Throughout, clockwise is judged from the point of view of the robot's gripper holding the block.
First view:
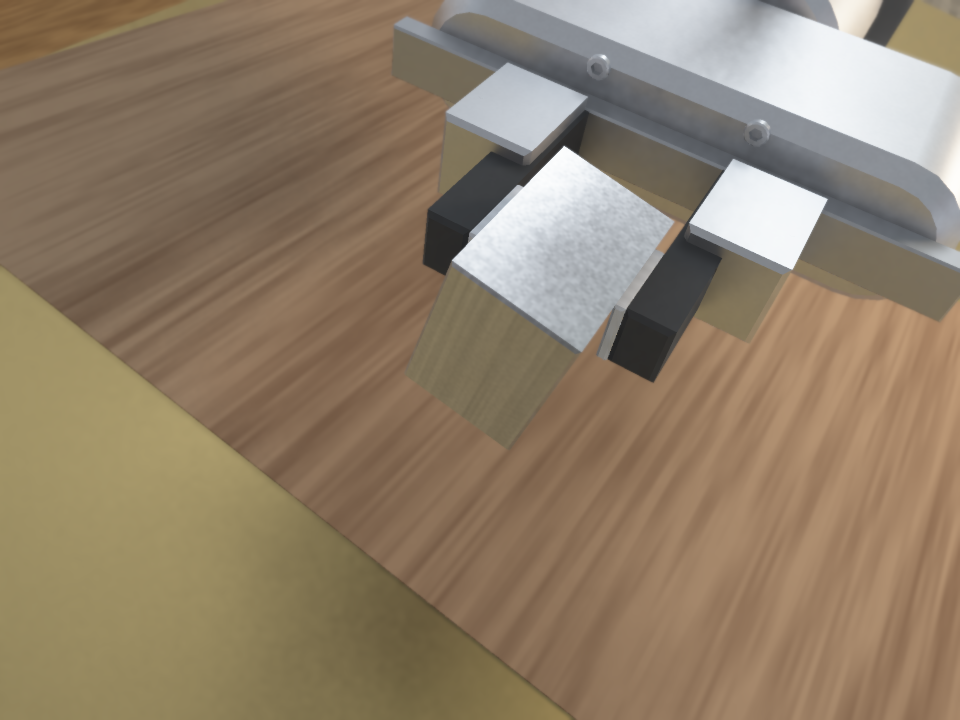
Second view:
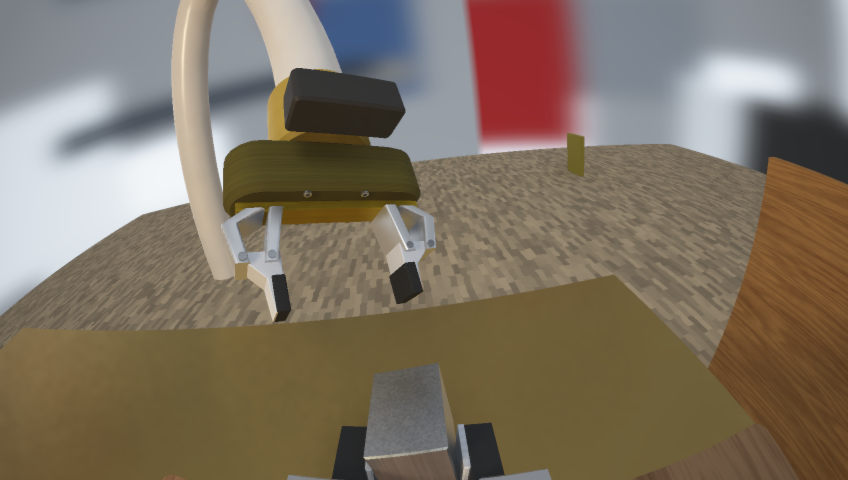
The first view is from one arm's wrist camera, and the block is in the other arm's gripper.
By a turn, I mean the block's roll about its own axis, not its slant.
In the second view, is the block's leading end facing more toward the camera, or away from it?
away
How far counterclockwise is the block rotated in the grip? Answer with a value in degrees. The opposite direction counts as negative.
12
